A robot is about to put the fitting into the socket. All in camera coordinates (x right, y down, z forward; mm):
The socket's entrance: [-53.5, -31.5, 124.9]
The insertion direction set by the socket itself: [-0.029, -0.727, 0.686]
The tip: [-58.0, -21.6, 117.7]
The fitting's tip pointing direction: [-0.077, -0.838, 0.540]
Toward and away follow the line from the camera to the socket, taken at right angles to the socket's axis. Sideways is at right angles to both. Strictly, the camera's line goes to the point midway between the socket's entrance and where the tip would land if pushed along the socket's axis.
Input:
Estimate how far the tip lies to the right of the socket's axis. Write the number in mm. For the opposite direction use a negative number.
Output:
-3.0

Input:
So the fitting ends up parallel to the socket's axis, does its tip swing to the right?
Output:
yes

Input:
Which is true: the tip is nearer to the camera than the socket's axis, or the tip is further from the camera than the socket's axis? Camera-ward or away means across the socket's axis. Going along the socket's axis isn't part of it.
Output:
further

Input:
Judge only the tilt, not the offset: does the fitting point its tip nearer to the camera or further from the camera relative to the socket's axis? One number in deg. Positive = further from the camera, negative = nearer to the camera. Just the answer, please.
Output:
-7
